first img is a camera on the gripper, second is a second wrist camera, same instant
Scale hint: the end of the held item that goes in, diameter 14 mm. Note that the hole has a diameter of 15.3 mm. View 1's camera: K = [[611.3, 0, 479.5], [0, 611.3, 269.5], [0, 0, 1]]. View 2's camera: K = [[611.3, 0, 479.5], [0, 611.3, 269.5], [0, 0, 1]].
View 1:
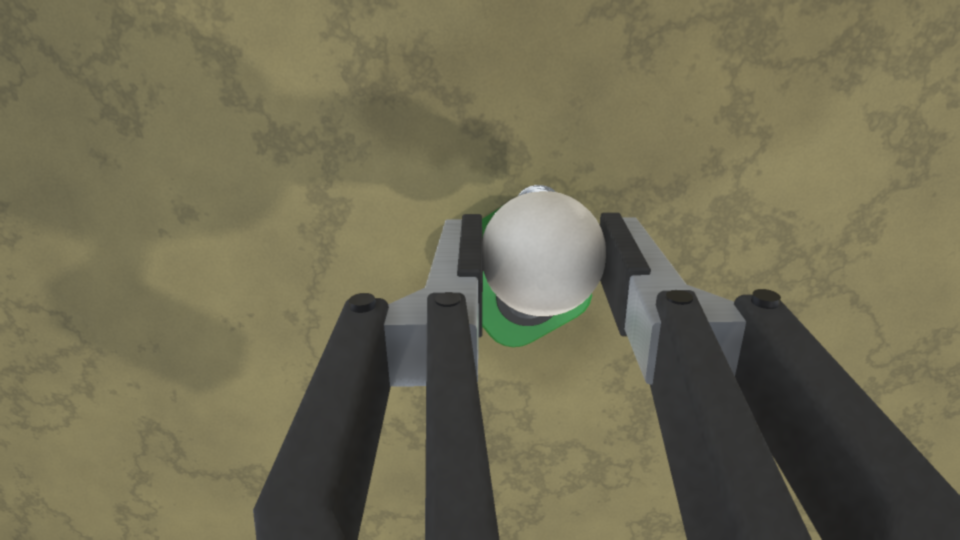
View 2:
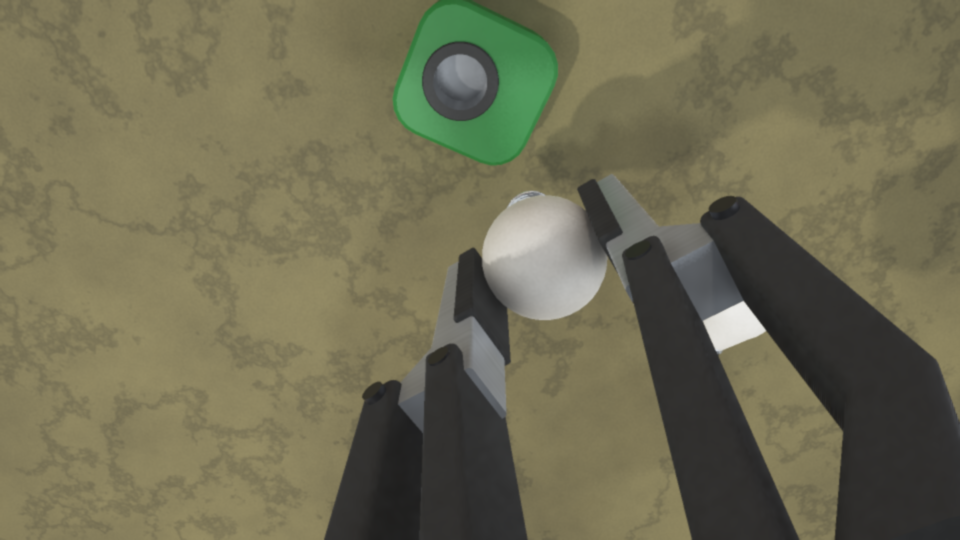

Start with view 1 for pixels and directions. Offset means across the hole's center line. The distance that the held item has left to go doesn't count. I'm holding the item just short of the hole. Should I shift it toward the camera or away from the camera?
I should shift it away from the camera.

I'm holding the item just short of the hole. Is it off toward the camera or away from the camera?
It's off toward the camera.

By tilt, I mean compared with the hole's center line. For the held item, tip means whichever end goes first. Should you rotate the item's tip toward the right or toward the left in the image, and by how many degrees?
Toward the left, 2°

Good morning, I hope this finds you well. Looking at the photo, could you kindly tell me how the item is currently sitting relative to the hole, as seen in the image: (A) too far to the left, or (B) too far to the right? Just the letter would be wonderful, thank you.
B

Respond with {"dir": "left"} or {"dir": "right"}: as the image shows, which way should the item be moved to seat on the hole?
{"dir": "left"}
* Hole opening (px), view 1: (528, 298)
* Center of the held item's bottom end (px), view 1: (538, 207)
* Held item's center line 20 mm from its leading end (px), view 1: (540, 234)
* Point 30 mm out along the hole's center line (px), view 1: (534, 349)
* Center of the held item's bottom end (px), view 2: (530, 213)
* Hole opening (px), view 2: (460, 82)
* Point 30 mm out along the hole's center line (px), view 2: (456, 103)
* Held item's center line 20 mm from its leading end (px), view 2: (538, 239)
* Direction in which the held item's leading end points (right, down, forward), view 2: [-0.03, -0.42, 0.91]
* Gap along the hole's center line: 16.3 mm
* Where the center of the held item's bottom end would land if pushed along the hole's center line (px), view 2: (526, 194)
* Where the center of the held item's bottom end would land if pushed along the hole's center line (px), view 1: (534, 188)
